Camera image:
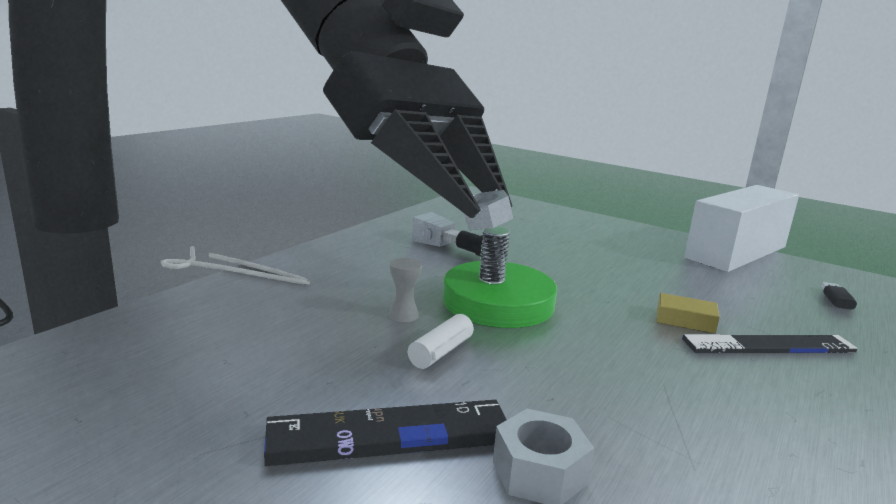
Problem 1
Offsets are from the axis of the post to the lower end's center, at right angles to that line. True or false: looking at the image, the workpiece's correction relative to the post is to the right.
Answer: True
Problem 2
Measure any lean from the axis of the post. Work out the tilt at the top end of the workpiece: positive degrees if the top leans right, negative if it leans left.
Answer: -17.7°
